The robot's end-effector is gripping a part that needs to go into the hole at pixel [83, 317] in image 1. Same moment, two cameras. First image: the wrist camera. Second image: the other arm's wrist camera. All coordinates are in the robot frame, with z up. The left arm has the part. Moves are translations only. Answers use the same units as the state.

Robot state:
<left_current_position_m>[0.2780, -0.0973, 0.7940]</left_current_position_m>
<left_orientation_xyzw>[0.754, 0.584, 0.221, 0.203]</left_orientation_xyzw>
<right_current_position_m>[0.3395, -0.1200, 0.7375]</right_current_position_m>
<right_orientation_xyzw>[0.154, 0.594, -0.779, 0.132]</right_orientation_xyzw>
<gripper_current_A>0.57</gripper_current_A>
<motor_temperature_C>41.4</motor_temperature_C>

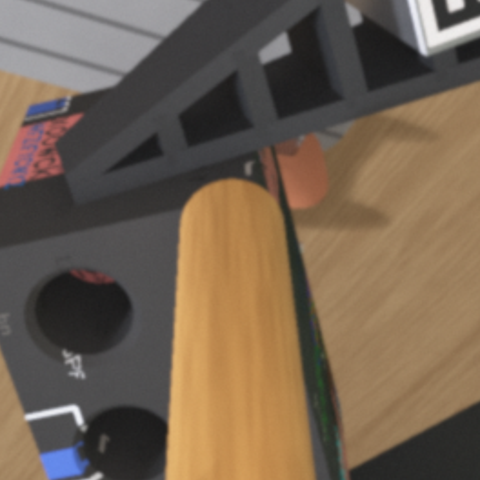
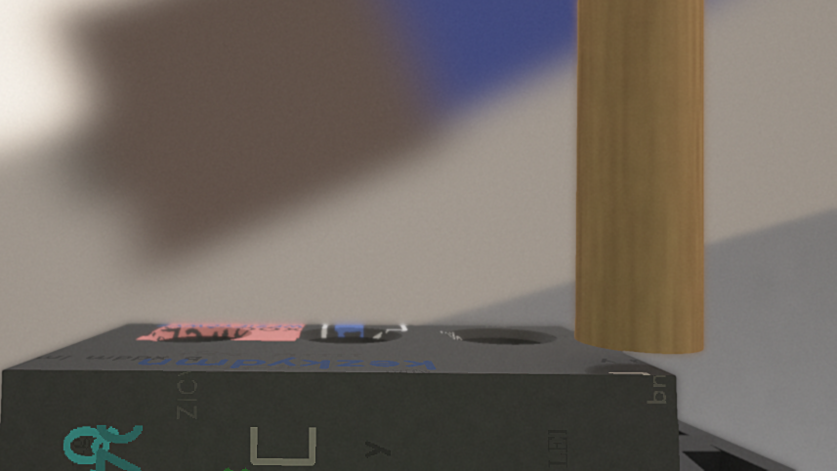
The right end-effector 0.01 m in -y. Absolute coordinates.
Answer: [0.3395, -0.1300, 0.7375]
